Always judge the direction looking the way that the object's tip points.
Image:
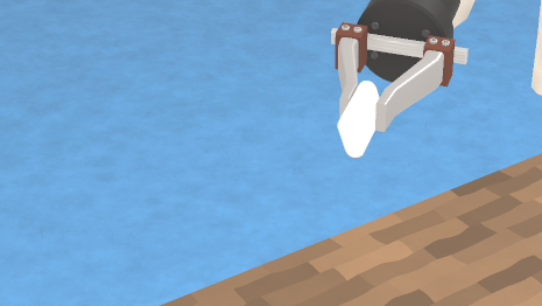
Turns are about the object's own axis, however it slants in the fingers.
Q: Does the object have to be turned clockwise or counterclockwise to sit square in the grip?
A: Counterclockwise
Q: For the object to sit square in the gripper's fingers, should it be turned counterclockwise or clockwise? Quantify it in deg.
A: Counterclockwise, 18.1°
